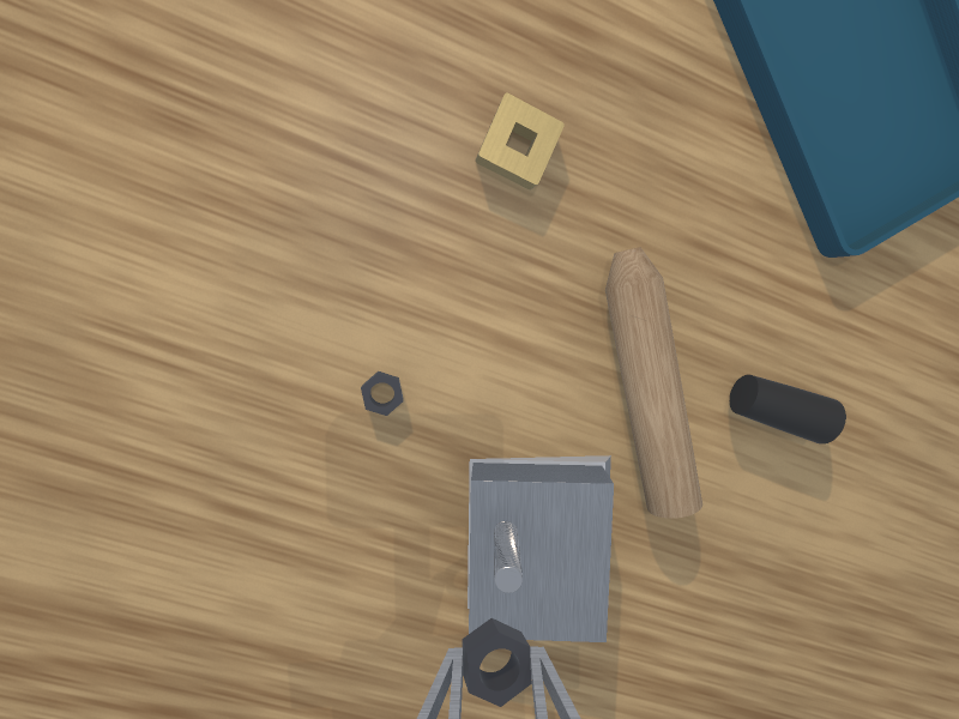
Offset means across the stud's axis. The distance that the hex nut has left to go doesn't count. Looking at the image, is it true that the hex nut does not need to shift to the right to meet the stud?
No
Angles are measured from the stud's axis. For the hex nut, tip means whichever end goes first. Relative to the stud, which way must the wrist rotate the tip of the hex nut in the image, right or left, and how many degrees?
Right, 13 degrees
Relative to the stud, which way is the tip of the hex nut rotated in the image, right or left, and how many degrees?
Left, 13 degrees
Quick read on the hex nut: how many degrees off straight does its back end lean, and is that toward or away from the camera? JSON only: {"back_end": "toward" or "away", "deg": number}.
{"back_end": "toward", "deg": 7}
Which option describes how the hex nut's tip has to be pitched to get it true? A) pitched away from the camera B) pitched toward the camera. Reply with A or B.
B
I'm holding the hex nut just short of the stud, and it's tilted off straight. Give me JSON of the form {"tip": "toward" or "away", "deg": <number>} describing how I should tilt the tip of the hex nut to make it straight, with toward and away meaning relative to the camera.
{"tip": "toward", "deg": 7}
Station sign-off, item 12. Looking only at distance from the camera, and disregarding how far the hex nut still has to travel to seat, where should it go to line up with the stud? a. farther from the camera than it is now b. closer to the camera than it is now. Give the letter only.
a
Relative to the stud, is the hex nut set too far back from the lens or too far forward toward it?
Too far forward toward the lens, 2.5 mm.
